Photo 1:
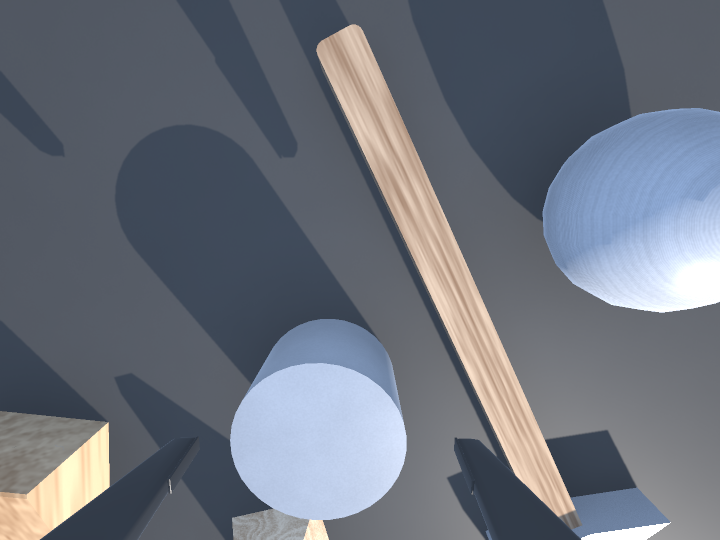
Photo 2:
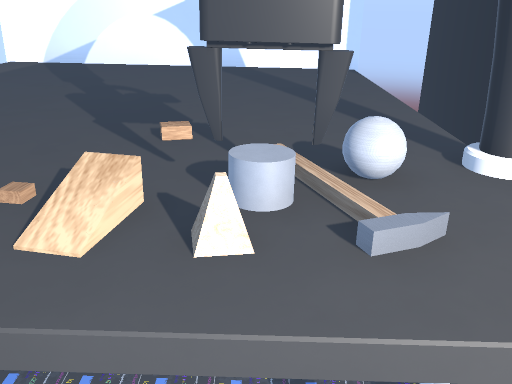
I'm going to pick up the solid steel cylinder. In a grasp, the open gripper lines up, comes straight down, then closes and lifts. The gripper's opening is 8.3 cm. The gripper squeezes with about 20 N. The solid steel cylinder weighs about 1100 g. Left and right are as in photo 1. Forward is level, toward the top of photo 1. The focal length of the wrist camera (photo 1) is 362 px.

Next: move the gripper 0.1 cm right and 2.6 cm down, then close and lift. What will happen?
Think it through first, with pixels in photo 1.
Open fingertips: (230, 400) and (440, 401)
Their height above the table: 2.8 cm
Way in: clear.
The fingers overlap it by 1.8 cm from their tips.
Width at the pads: 6.0 cm
Once gripped, the pads press on it about 10° from head-on.
Weight: about 1100 g
Center of mass: (324, 408), 0.6 cm horizontally from the middle of where it's gripped
The pads can hold that.
Answer: It's held firmly, and lifts cleanly.

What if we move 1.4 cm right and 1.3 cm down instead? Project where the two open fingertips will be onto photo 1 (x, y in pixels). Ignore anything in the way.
(252, 419) and (482, 420)
